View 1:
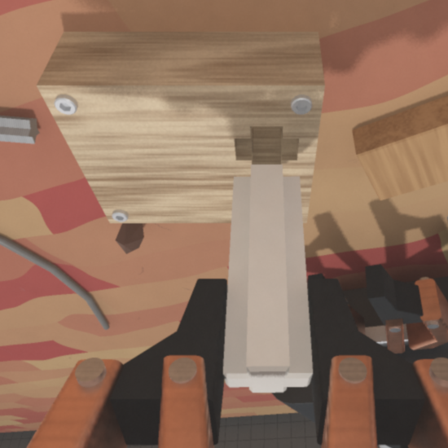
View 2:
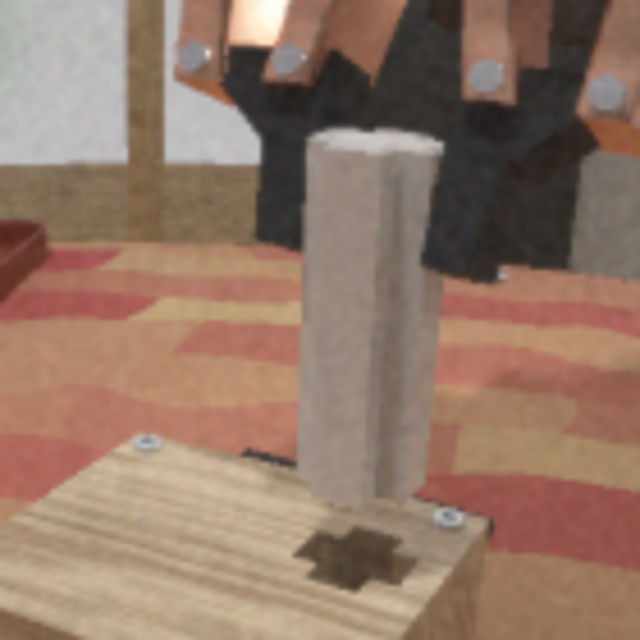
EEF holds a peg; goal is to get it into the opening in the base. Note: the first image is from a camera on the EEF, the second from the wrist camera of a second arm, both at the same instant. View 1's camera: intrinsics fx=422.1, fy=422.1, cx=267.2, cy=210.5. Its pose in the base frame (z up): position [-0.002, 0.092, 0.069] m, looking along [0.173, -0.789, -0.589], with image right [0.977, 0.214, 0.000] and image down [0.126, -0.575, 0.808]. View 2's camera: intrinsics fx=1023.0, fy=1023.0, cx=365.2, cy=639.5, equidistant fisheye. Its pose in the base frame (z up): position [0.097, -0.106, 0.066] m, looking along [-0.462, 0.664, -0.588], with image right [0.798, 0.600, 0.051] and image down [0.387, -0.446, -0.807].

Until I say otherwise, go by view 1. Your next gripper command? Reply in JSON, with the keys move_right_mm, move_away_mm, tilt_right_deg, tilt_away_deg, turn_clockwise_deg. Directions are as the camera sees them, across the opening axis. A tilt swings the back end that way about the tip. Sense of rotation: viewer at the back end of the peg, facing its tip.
{"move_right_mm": -0.1, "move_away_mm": 0.0, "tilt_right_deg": 0, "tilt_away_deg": 0, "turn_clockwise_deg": 0}
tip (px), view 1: (266, 184)
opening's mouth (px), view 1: (266, 149)
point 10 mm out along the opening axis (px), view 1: (266, 175)
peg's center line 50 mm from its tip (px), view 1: (267, 373)
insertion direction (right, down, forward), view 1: [0.00, -0.81, 0.59]
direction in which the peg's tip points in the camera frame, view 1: [-0.01, -0.81, 0.59]
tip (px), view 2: (360, 484)
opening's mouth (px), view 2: (355, 557)
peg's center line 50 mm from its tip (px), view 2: (381, 151)
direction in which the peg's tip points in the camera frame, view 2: [-0.06, 0.81, 0.59]
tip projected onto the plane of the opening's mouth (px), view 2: (356, 558)
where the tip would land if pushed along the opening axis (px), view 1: (266, 149)
